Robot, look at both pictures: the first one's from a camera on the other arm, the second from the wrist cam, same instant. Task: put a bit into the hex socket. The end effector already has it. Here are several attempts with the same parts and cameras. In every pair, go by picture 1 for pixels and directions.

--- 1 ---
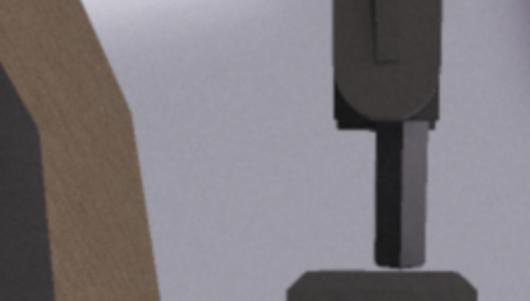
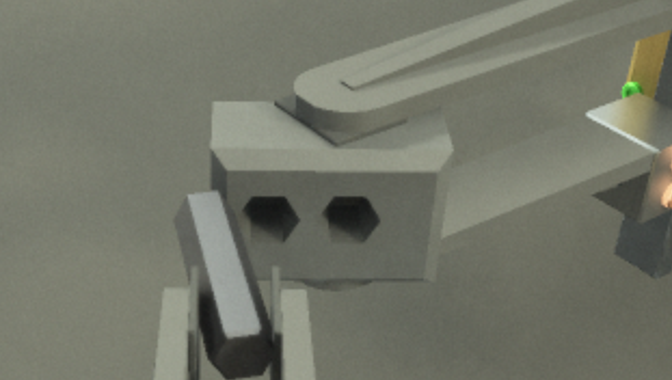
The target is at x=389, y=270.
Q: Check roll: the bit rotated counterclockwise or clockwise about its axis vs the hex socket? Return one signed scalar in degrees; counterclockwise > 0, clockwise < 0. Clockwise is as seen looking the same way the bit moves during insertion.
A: 2

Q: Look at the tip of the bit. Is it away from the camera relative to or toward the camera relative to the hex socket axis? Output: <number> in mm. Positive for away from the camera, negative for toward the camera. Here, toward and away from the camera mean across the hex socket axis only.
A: 9.9

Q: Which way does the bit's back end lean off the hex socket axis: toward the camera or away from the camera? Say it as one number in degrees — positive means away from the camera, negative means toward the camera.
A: -10
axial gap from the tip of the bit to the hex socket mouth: 0.9 mm

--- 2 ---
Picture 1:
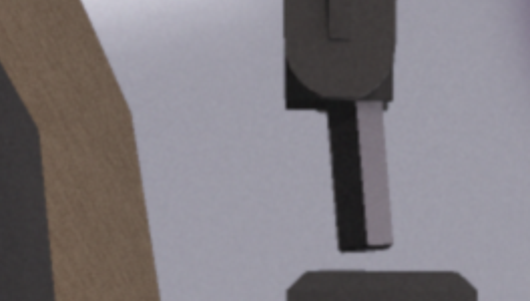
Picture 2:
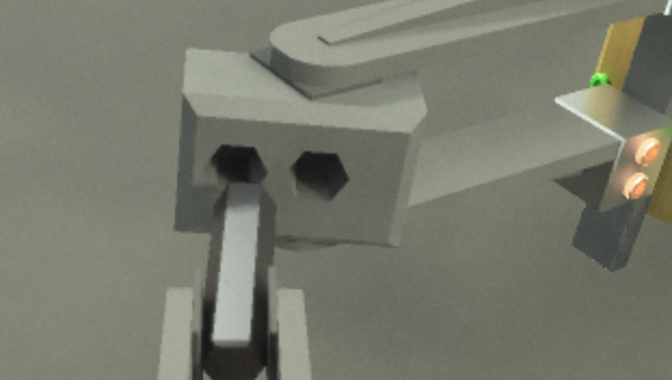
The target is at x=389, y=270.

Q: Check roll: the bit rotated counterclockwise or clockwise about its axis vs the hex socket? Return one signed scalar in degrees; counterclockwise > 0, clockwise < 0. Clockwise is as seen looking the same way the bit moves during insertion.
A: 6

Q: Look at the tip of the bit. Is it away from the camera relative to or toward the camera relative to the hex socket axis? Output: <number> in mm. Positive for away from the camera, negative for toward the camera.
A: -1.8

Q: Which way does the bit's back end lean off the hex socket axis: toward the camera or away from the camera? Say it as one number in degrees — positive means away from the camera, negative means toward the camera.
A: 3
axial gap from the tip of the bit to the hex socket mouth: 3.0 mm

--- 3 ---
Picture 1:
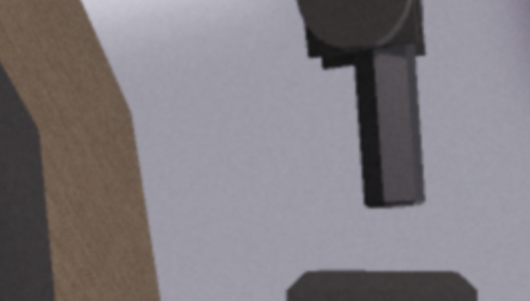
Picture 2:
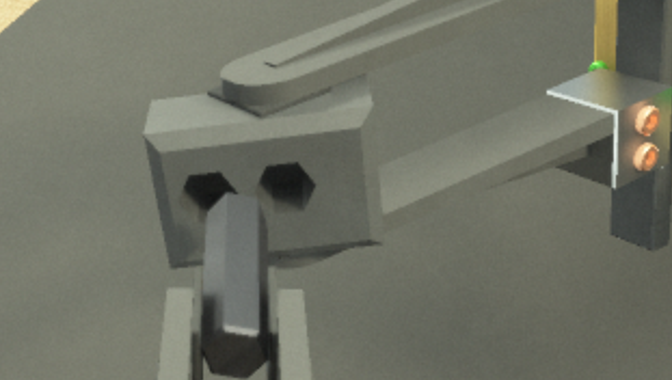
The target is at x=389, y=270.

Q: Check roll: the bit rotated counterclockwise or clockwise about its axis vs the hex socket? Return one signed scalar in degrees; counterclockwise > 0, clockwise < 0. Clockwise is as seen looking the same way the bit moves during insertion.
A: -20

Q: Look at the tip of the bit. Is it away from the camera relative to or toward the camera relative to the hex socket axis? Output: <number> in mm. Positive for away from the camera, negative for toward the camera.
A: -5.0

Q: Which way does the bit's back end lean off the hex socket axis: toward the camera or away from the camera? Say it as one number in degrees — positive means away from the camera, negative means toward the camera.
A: 0
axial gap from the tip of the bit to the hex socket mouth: 9.5 mm

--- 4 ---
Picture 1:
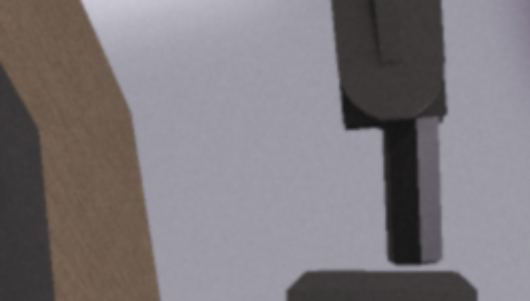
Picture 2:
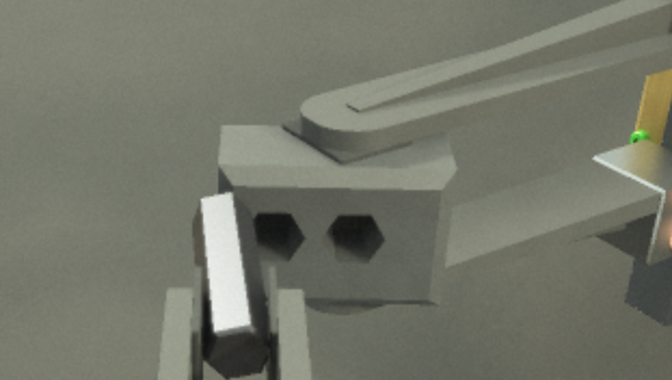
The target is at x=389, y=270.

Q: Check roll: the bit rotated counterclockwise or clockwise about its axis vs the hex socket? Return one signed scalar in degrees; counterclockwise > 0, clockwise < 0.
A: 12

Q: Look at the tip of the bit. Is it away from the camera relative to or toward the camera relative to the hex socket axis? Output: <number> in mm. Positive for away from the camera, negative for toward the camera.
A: 8.2

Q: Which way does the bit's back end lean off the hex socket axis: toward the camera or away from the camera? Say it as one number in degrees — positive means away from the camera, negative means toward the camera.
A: -6
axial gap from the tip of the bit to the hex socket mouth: 1.2 mm

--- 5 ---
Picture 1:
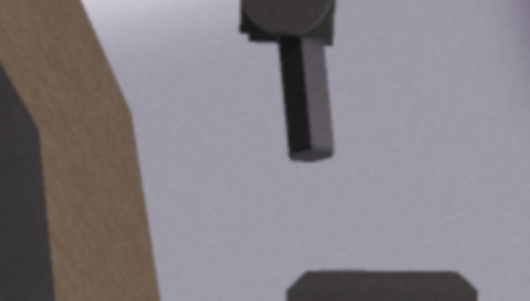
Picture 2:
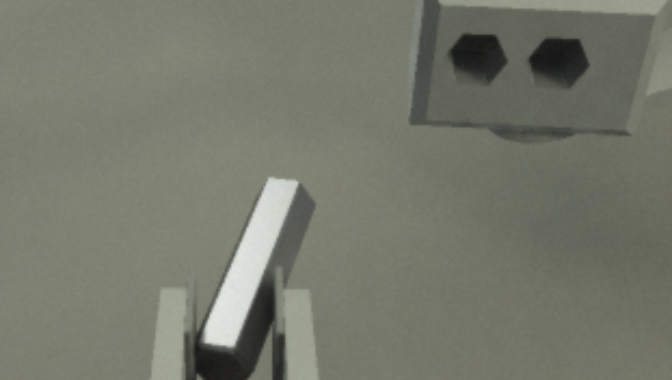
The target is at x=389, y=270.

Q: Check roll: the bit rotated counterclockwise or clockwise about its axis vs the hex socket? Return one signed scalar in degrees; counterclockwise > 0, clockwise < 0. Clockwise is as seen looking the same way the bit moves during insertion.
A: 5

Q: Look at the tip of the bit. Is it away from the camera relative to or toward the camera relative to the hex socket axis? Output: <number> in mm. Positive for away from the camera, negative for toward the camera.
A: 27.9

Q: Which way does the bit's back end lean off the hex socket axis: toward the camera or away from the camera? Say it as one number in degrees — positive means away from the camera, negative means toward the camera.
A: 12
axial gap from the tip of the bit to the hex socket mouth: 20.2 mm
